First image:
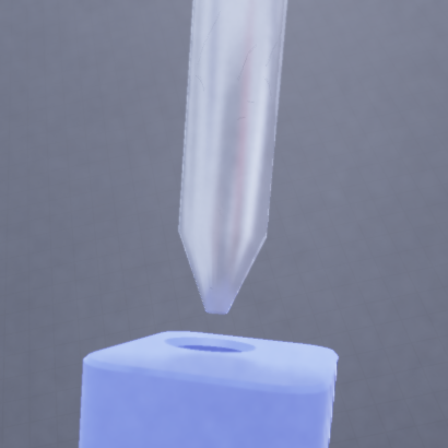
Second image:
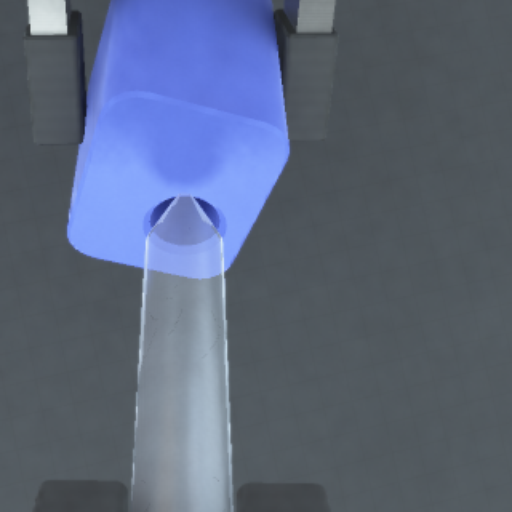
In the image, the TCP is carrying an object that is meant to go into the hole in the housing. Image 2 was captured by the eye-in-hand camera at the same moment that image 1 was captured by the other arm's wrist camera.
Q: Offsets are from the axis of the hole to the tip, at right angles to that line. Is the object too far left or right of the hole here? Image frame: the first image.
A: right
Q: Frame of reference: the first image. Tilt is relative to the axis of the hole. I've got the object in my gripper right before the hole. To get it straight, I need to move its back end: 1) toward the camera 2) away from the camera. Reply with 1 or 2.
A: 2
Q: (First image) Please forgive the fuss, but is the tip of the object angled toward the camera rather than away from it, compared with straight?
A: No
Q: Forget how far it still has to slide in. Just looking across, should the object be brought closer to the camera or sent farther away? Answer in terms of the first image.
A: farther away
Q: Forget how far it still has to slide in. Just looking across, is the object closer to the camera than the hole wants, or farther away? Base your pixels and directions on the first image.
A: closer
